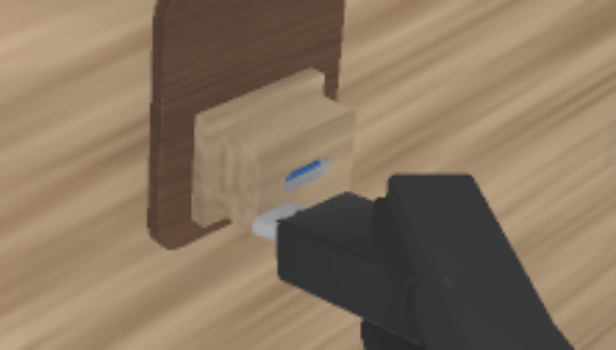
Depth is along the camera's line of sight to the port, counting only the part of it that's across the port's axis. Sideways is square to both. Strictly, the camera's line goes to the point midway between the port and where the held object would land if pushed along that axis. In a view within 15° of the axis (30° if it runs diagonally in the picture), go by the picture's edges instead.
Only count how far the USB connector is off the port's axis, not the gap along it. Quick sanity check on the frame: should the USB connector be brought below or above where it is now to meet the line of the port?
Above

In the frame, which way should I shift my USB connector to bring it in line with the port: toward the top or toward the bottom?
top

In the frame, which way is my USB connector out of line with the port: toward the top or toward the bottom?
bottom

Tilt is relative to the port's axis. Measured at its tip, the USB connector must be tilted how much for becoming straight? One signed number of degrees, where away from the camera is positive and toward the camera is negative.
-5°

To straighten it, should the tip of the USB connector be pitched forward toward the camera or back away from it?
The tip should be pitched forward toward the camera.

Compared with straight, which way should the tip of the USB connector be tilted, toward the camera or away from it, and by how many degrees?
Toward the camera, 5°

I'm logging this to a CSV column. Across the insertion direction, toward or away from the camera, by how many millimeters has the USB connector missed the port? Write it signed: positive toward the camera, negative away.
3

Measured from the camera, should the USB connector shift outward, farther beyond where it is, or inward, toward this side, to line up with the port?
Outward

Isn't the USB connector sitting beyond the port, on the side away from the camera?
No

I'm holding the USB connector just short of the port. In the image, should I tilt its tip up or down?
Up

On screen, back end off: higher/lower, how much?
Higher, 7°
